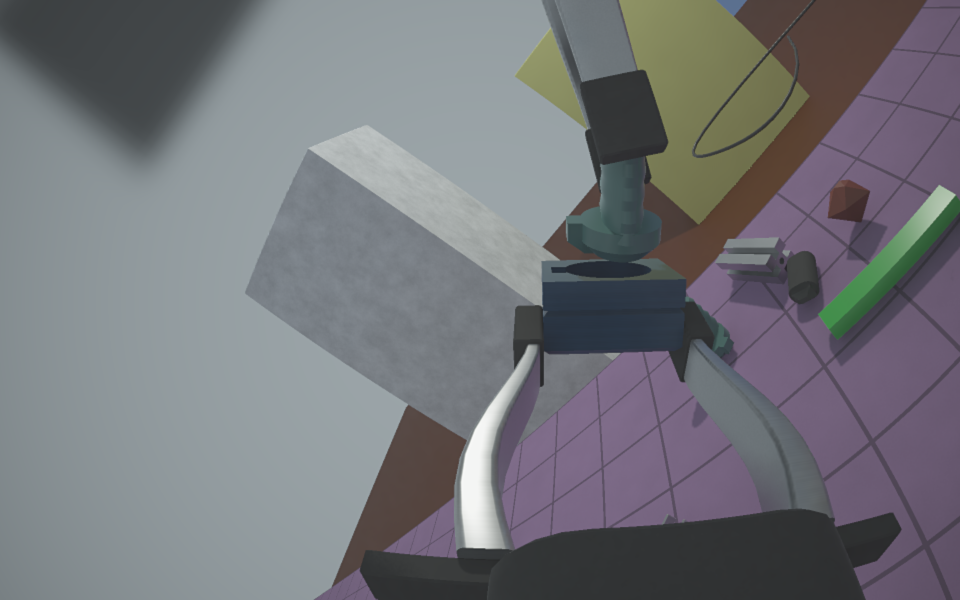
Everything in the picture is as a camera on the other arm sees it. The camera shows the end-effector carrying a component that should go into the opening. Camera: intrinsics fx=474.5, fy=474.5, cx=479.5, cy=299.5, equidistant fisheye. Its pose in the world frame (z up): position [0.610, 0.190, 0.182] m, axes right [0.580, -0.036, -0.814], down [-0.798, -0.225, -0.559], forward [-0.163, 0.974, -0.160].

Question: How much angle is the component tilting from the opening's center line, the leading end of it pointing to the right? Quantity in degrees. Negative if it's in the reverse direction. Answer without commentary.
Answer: -3
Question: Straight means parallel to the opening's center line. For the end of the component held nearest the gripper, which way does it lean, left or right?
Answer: right
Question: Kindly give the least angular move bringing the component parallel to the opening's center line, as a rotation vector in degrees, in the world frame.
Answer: [-10, 3, 13]
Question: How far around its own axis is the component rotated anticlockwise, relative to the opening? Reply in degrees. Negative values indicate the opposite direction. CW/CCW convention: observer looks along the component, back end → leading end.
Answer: -1
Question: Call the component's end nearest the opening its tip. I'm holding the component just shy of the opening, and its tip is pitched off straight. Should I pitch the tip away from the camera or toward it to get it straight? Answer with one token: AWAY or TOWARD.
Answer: TOWARD
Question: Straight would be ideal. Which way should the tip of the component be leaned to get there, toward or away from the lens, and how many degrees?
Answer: Toward the lens, 16°
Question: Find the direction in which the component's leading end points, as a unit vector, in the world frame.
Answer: [-0.72, 0.30, -0.63]
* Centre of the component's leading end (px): (619, 250)
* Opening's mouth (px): (607, 268)
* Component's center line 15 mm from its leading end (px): (621, 207)
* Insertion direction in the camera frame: [0.05, 0.97, 0.25]
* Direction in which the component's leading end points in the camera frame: [0.08, 0.86, 0.51]
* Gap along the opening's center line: 7 mm
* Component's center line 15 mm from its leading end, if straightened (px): (619, 204)
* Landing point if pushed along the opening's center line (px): (619, 270)
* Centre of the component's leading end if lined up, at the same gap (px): (607, 249)
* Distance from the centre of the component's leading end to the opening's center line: 5 mm
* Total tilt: 16 deg
